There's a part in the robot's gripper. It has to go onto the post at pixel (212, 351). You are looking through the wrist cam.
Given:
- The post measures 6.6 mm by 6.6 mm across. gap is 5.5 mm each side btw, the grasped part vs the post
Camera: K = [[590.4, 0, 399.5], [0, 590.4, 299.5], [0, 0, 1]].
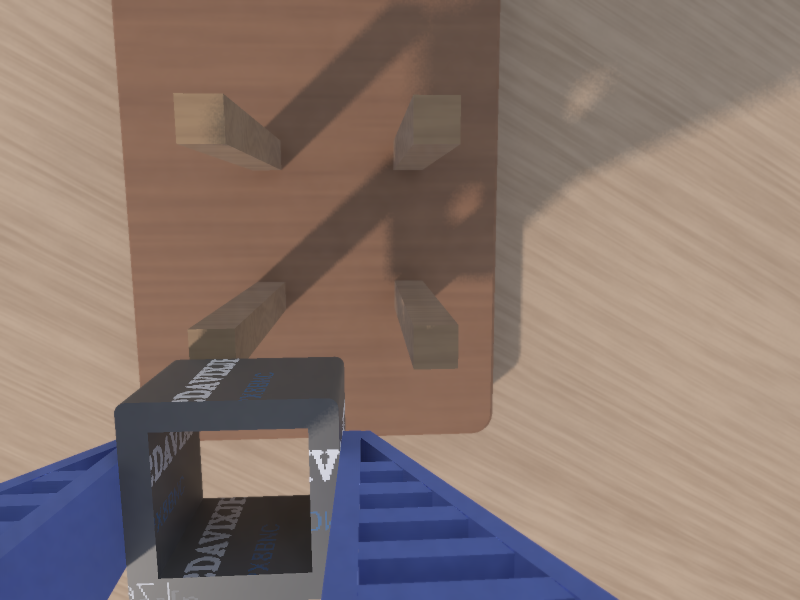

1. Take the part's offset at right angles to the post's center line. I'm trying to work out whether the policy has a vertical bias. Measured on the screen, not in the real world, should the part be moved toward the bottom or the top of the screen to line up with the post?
Top
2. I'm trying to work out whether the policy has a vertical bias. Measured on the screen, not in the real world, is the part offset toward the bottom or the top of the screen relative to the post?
Bottom
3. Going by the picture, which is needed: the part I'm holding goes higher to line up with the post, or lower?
higher
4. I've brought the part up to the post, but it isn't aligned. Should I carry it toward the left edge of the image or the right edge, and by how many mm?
The left edge, 6.7 mm
